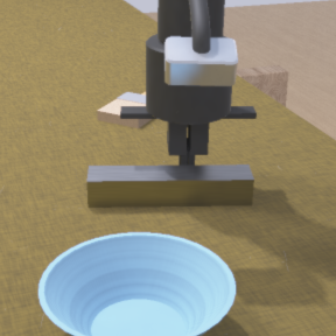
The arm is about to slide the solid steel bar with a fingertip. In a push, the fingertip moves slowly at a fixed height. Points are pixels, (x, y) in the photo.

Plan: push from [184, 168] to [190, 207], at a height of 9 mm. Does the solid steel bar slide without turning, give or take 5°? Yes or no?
No

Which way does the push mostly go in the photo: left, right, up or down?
down
